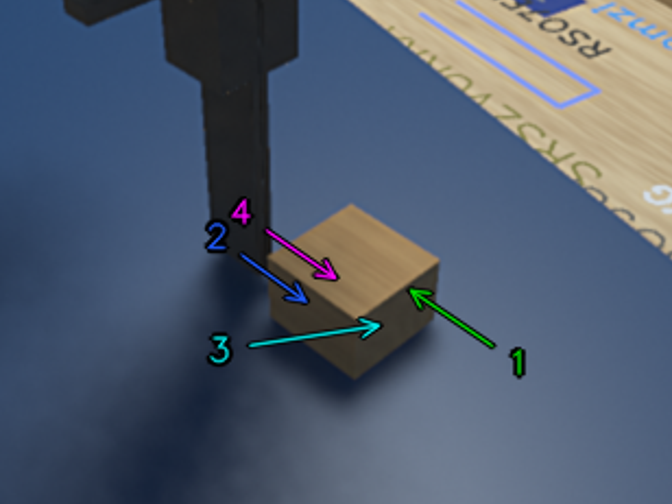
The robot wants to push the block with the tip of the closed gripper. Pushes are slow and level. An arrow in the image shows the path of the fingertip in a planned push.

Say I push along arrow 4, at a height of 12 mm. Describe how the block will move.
It slides along with almost no turn.
